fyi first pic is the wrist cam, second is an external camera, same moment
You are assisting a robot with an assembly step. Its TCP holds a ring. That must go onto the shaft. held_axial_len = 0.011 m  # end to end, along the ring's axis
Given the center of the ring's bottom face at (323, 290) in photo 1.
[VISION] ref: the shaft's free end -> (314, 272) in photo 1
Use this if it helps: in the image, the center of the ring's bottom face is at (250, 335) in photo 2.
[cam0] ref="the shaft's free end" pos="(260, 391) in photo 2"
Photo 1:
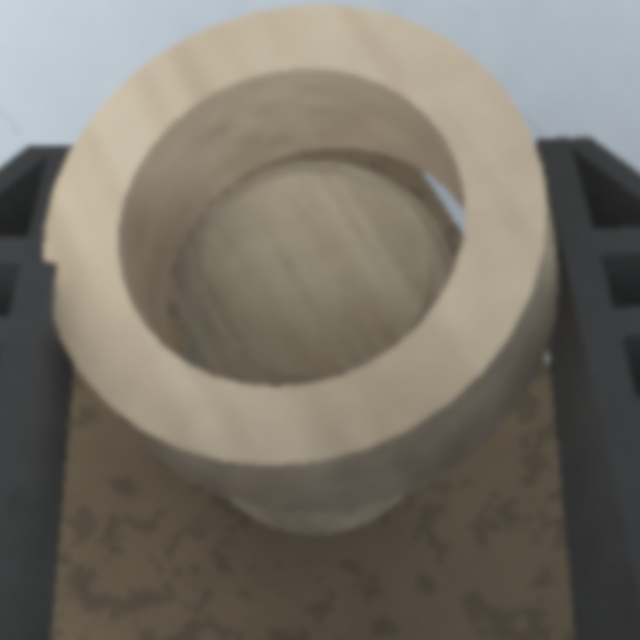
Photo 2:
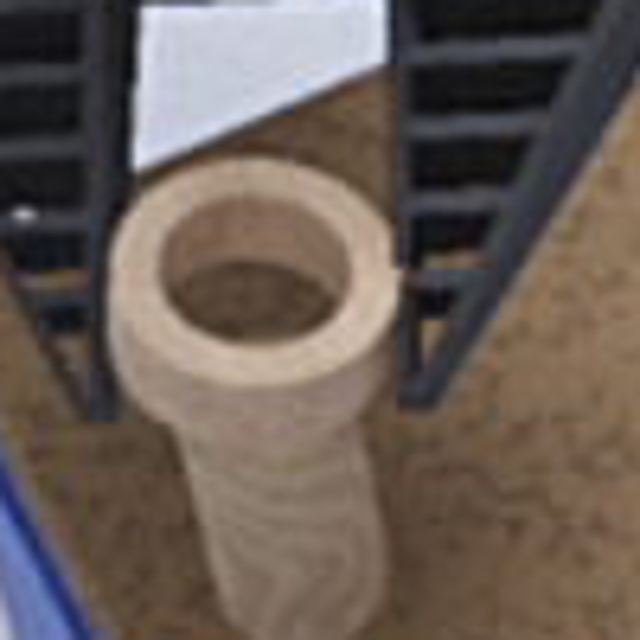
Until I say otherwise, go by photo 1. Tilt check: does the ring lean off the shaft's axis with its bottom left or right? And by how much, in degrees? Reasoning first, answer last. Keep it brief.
Bottom at (323, 290)
10 mm back along its center line: (293, 230)
If it were straight, that would be at (323, 227)
The difference has a component of 30.1 px left
At about 16.24 px/mm, that's 30.1 / 16.24 = 1.9 mm
Its top leans asin(1.9 / 10) = 11° that way, so its bottom points right
=> Right, 11°
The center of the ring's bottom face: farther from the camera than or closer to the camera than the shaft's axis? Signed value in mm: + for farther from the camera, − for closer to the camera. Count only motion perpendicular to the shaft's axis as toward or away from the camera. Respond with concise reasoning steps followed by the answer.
Photo 1: bottom at (323, 290), shaft at (314, 272)
Photo 2: bottom at (250, 335), shaft at (260, 391)
Let g be the gap along the axis, d the offset away from photo 1's camera, and s the offset to the right in photo 1
s ≈ 0.6 mm
In photo 1 it looks -1.2 mm out along the axis: 0.4 g + 0.92 d - 0.01 s = -1.2
In photo 2 it looks 6.2 mm out along the axis: 0.62 g - 0.76 d + 0.19 s = 6.2
Solving: g = 5.4 mm, d = -3.6 mm
=> -3.6
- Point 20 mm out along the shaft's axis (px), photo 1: (313, 140)
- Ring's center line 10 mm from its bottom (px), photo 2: (254, 278)
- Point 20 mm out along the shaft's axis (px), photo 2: (234, 278)
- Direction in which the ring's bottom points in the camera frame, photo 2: [-0.06, 0.71, 0.70]
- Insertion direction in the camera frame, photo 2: [0.12, 0.70, 0.70]
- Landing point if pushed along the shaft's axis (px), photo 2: (257, 364)
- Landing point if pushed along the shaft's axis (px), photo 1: (323, 319)
